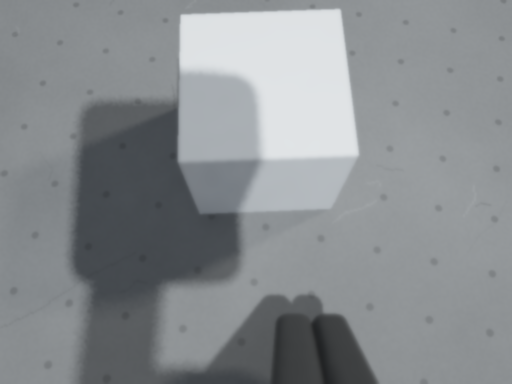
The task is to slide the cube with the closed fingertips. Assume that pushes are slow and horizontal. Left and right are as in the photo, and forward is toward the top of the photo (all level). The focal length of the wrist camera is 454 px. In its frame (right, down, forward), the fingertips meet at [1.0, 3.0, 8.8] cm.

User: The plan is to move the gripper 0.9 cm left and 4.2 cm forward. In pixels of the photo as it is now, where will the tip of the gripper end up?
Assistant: [262, 148]

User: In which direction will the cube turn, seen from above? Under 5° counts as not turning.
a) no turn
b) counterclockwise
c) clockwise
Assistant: a

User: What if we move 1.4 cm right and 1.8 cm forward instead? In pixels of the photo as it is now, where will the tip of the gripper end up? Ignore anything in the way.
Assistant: [373, 257]
